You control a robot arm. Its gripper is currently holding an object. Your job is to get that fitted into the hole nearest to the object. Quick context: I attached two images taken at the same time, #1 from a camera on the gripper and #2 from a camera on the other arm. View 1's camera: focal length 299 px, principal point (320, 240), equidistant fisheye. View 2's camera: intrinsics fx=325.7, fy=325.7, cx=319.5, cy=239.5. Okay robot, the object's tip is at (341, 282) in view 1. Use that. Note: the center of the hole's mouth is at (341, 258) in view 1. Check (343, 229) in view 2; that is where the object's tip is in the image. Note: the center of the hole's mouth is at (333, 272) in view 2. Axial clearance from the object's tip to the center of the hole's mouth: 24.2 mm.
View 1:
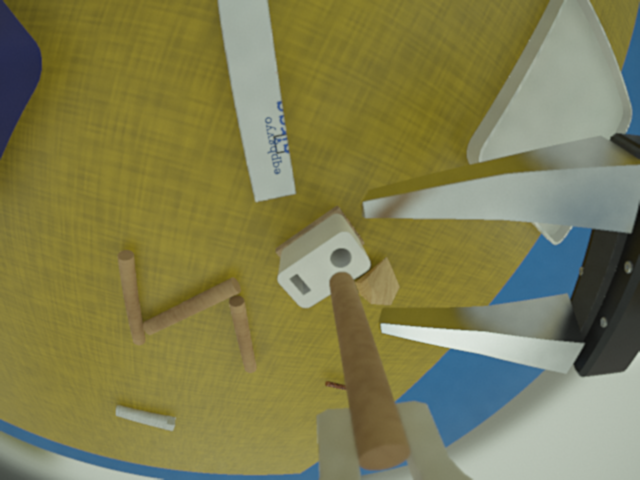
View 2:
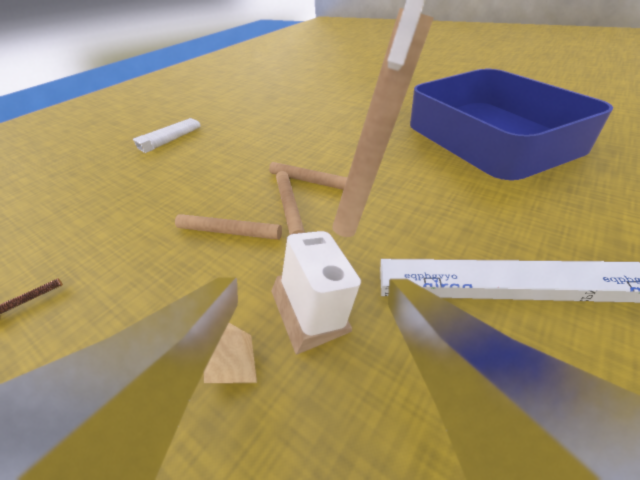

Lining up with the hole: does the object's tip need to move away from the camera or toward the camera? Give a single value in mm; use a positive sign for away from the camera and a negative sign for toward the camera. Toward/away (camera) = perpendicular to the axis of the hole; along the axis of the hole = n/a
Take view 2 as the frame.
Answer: -2.8
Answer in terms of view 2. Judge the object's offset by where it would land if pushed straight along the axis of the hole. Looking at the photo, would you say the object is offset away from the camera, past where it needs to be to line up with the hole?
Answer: Yes
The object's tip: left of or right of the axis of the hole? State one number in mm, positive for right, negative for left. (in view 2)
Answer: -0.5
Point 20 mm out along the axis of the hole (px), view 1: (346, 276)
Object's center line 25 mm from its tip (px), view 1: (349, 313)
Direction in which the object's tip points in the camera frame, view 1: [-0.05, -0.30, 0.95]
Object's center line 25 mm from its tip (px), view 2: (360, 180)
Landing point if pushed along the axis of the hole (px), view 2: (333, 269)
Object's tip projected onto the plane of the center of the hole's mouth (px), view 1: (335, 259)
